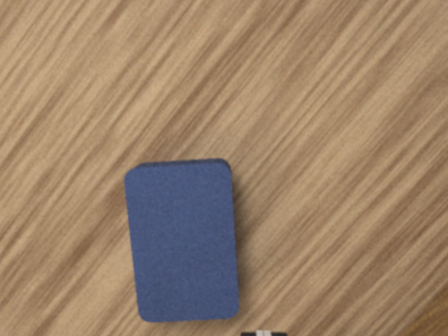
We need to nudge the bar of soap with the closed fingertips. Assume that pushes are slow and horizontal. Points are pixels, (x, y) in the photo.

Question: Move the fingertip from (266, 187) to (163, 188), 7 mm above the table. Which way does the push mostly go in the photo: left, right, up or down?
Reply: left

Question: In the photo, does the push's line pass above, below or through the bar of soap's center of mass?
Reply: Above it

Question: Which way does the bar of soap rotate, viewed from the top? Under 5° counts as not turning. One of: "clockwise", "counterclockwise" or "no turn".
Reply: counterclockwise
